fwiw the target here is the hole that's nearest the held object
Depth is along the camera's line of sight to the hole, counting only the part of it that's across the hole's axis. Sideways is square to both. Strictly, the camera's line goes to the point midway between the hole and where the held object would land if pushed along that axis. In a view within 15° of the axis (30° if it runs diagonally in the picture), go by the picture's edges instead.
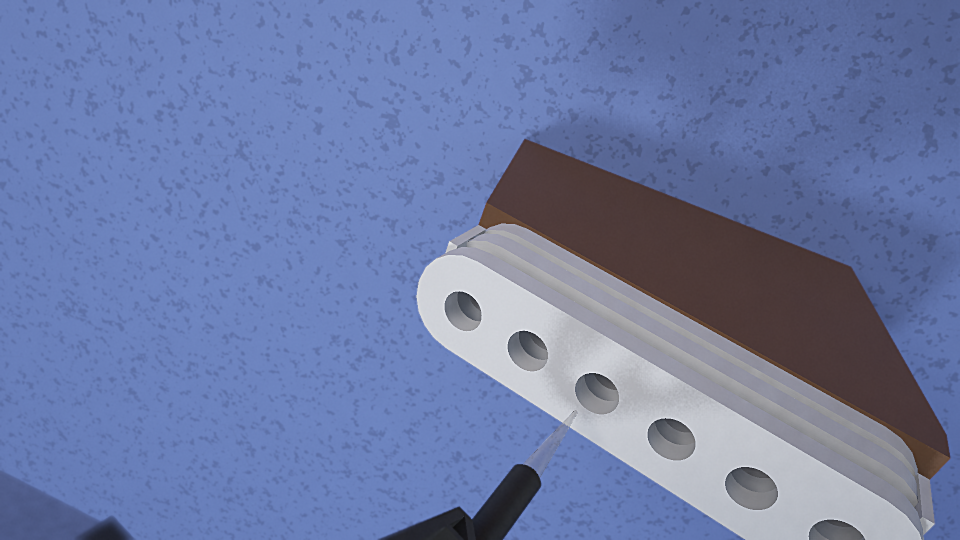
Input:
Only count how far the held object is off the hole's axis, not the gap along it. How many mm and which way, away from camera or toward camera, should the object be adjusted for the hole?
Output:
5 mm toward the camera.
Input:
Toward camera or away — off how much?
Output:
5 mm away from the camera.
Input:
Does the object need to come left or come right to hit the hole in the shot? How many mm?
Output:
Right, 2 mm
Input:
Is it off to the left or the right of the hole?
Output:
left
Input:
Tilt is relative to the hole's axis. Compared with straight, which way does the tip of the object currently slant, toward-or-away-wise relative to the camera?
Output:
Toward the camera
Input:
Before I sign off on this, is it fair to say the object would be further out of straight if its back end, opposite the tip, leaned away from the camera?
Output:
Yes
